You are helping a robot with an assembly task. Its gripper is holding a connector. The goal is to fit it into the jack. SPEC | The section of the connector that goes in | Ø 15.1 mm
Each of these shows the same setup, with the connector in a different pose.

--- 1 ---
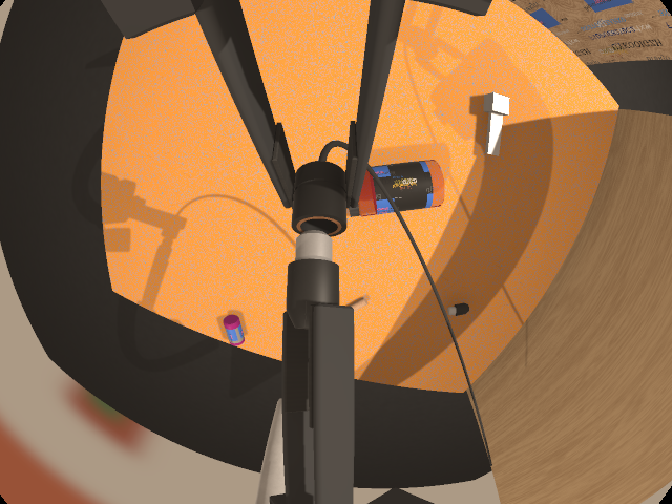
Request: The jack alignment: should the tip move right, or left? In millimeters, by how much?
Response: 1.9 mm right
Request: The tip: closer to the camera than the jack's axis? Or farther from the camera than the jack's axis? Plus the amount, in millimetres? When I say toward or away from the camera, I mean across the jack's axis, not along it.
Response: 4.3 mm farther
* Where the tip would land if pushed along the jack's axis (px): (314, 231)

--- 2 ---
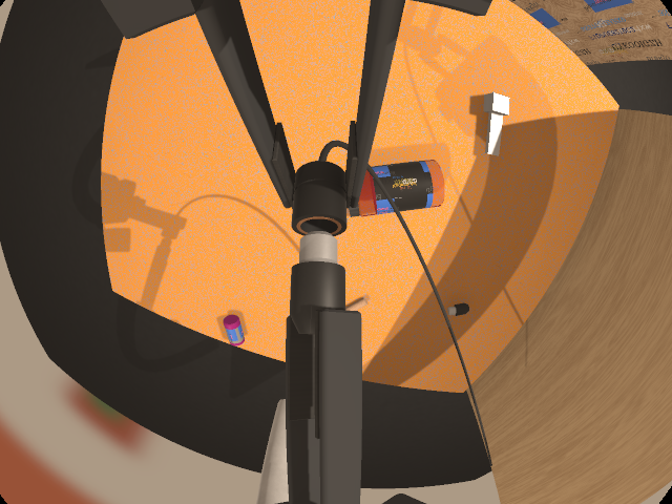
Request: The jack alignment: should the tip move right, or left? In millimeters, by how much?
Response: 0.0 mm
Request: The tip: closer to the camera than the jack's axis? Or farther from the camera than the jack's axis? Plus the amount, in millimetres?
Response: 0.0 mm
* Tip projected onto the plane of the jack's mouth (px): (319, 227)

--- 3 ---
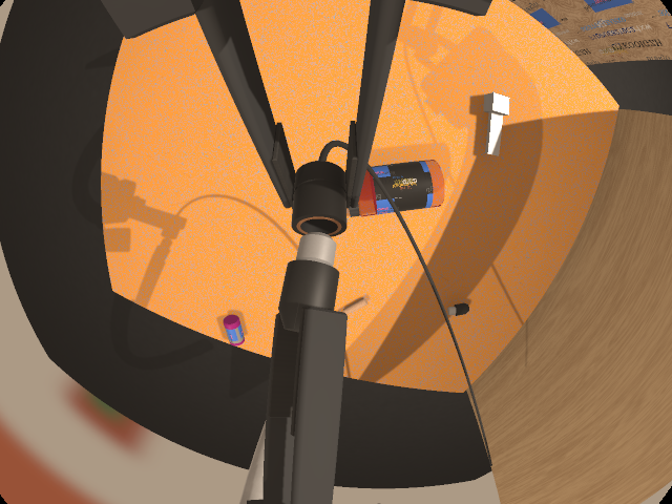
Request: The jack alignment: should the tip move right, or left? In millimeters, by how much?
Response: 0.1 mm left
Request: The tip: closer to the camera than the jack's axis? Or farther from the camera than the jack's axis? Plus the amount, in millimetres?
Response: 1.9 mm farther
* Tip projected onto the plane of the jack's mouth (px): (319, 229)

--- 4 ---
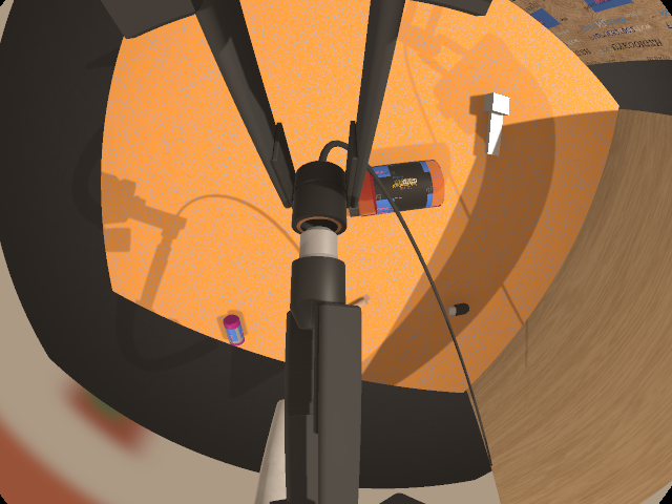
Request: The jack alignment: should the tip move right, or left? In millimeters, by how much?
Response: 0.0 mm
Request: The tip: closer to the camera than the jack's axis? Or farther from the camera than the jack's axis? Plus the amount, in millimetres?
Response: 0.0 mm
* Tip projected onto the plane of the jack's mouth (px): (319, 227)

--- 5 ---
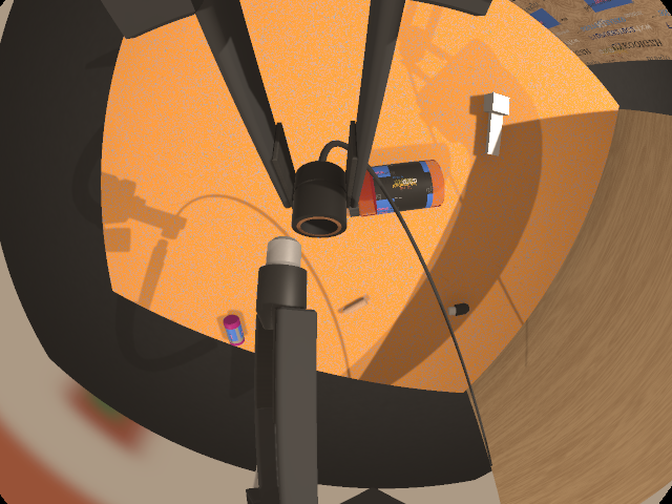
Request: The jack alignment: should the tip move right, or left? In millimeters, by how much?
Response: 14.3 mm right
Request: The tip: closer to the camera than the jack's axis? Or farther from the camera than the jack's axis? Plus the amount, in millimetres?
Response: 10.6 mm farther
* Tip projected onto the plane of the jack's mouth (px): (285, 235)

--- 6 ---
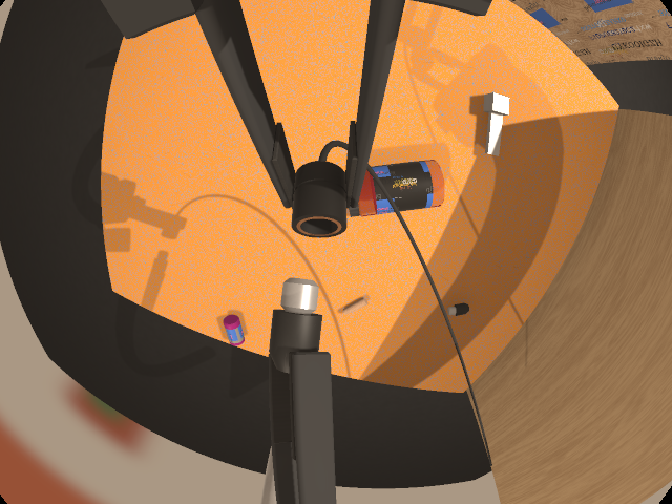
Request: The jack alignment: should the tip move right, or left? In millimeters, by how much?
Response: 6.5 mm right
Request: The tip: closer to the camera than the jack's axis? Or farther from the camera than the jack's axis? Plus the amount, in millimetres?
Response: 9.5 mm farther
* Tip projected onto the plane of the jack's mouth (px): (303, 235)

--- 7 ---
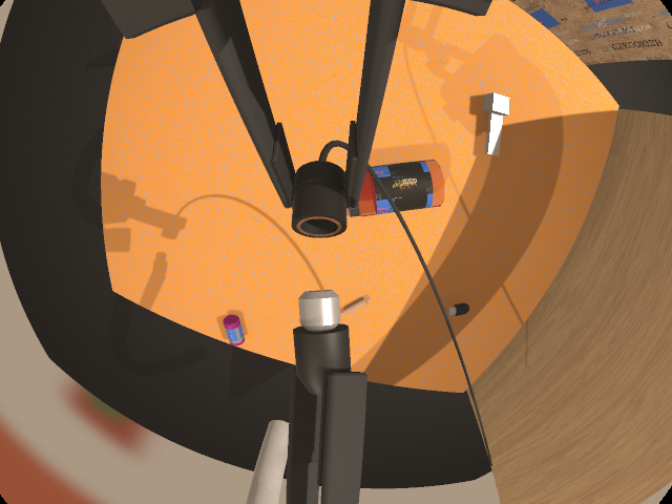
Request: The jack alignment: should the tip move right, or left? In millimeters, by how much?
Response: 0.2 mm left
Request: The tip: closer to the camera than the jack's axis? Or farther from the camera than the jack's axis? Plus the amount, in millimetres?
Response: 2.3 mm closer
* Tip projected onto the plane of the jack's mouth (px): (319, 224)

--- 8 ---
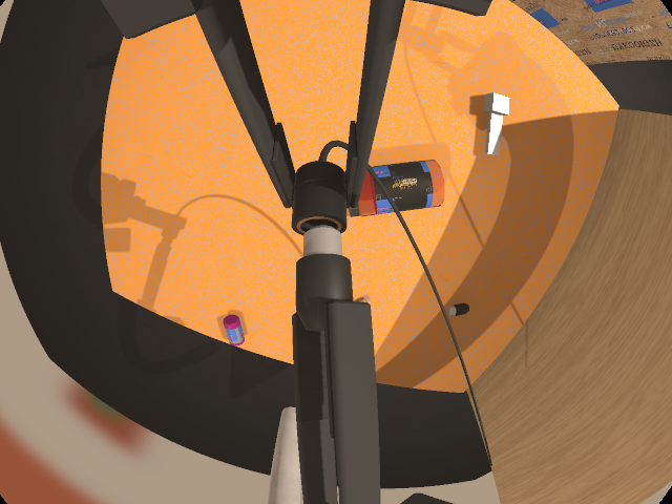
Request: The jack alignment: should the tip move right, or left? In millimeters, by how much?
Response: 1.4 mm left
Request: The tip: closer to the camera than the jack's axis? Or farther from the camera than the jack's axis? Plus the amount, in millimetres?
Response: 1.3 mm closer
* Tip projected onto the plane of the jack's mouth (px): (322, 225)
